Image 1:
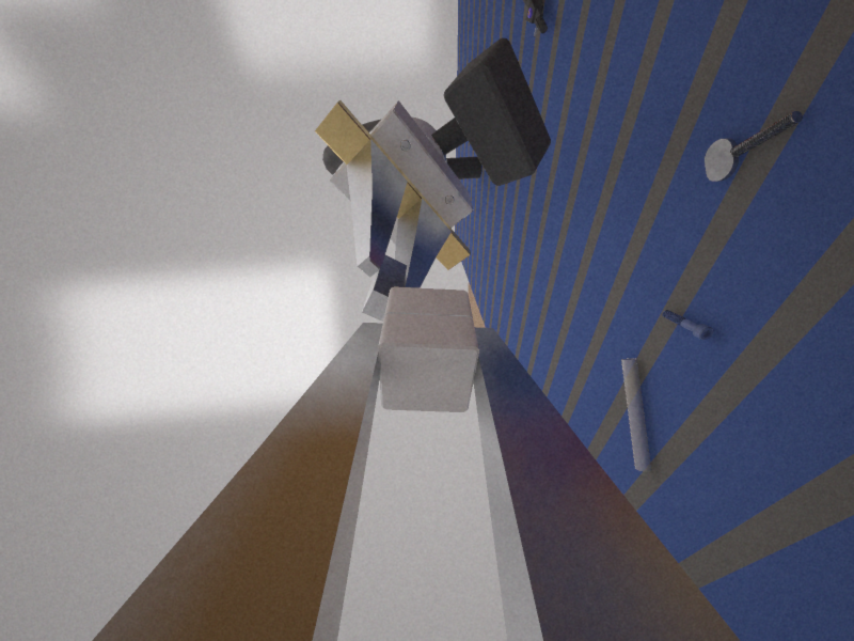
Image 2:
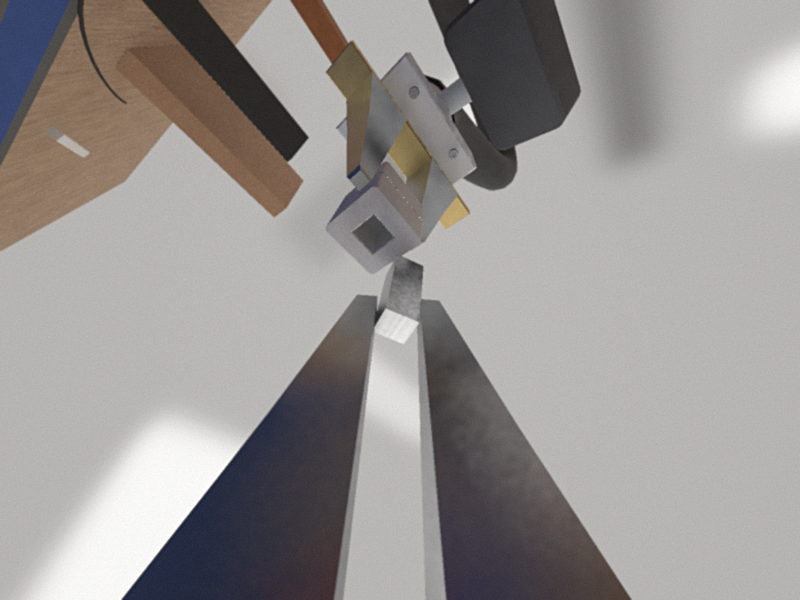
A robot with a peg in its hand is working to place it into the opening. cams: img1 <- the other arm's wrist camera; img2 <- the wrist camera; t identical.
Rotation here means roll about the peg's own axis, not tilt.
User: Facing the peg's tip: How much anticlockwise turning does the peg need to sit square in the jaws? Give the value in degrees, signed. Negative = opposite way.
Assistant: -20.5
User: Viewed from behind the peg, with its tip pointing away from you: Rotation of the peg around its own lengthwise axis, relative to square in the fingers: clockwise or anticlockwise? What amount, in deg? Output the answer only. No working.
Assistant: 20.5° clockwise
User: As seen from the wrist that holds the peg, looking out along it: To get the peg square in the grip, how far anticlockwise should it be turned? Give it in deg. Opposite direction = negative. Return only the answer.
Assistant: 20.5
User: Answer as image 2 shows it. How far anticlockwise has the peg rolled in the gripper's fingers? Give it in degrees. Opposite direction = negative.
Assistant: -20.5
